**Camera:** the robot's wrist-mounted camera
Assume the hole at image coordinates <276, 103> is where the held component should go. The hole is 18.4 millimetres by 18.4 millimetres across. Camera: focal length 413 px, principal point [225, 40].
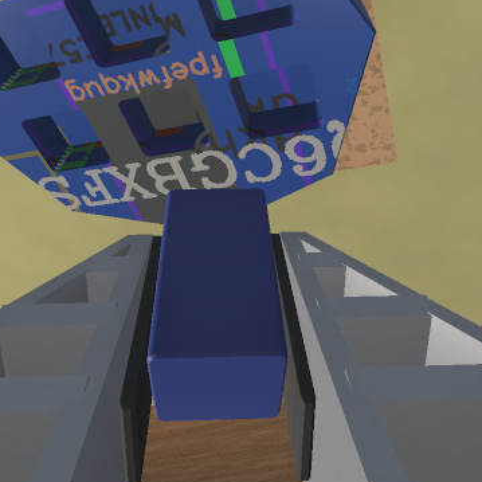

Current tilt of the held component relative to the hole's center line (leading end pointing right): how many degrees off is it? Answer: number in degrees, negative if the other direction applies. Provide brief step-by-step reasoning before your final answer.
Leading end at [216, 220]
20 mm back along its center line: [217, 336]
If it were straight, that would be at [200, 337]
The difference has a component of 16.8 px right
At about 6.73 px/mm, that's 16.8 / 6.73 = 2.5 mm
Its back end leans asin(2.5 / 20) = 7° that way, so its leading end points left
Final answer: -7

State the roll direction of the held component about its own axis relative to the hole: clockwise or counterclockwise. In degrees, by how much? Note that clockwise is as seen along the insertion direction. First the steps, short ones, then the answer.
Across its leading end, its midline runs from [169, 221] to [263, 220]
Matched to the hole, that would run from [172, 231] to [261, 210]
So it's rolled about 18° clockwise
Final answer: clockwise, 18°

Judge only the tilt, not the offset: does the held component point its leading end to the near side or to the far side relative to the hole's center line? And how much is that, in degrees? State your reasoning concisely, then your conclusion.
If it were straight, the held component would be seen about 53° from end-on
It's seen about 51° from end-on
Its back end leans 53 - 51 = 2° to the near side, so its leading end points to the far side
Final answer: far side, 2°

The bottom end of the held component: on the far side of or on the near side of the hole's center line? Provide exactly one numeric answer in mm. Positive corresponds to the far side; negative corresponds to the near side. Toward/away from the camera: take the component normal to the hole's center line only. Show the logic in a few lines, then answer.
Leading end at [216, 220], hole at [276, 103]
Gap along the axis ≈ 24.6 mm
Pushed straight in, it lands at [228, 133]
Its miss has a component of 33.8 px to the far side
Scale that way ≈ 3.32 px/mm
Offset = 33.8 / 3.32 = 10.2 mm
Final answer: 10.2
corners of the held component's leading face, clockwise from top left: [166, 188], [265, 186], [261, 250], [172, 252]
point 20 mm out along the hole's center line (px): [277, 169]
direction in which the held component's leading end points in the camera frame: [-0.03, -0.47, 0.88]
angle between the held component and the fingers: 14°
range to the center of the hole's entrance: 9.6 cm
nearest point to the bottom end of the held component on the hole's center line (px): [277, 189]
